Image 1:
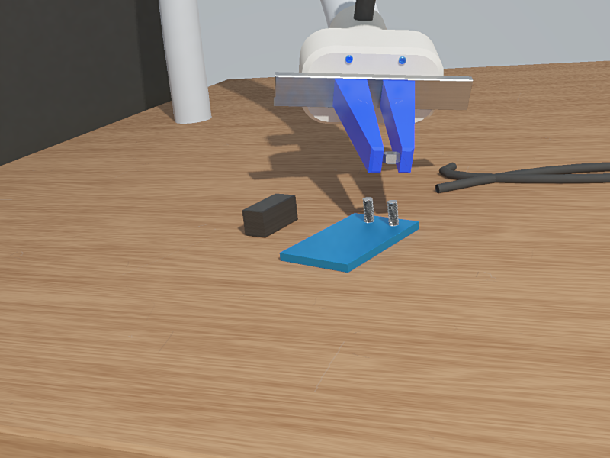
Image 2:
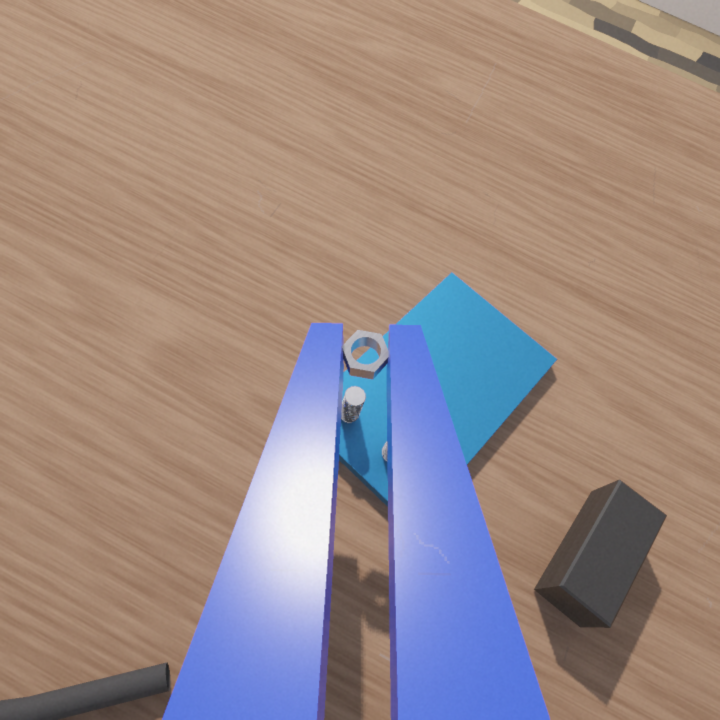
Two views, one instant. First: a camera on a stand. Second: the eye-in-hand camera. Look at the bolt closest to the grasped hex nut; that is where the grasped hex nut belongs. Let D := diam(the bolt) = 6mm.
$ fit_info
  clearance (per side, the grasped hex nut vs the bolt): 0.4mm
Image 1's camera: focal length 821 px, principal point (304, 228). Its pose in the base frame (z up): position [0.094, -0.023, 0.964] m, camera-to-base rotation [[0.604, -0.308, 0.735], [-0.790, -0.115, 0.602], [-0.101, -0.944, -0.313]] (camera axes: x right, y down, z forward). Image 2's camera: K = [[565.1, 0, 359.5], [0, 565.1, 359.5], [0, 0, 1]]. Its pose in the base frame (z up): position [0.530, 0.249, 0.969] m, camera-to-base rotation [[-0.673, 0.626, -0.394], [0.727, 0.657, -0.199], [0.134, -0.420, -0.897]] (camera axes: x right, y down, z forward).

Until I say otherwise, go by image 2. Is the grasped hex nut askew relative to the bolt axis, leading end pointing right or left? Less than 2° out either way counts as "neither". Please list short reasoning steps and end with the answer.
Leading end at (364, 359)
10 mm back along its center line: (367, 341)
If it were straight, that would be at (371, 340)
The difference has a component of 3.5 px left
At about 4.56 px/mm, that's 3.5 / 4.56 = 0.8 mm
Its top leans asin(0.8 / 10) = 5° that way, so its leading end points right
So: Right
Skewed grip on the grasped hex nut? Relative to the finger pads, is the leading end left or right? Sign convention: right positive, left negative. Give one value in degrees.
-3
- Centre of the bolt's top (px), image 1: (392, 201)
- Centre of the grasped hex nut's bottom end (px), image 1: (390, 161)
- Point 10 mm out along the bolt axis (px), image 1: (390, 184)
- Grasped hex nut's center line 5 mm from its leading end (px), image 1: (390, 153)
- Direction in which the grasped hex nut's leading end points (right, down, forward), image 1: [0.01, 0.96, 0.28]
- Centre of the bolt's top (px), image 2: (355, 395)
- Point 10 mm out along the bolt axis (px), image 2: (360, 381)
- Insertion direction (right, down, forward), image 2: [-0.13, 0.42, 0.90]
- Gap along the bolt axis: 23.3 mm
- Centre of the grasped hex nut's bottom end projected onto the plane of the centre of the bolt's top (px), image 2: (352, 395)
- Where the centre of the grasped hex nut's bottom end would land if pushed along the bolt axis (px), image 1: (393, 201)
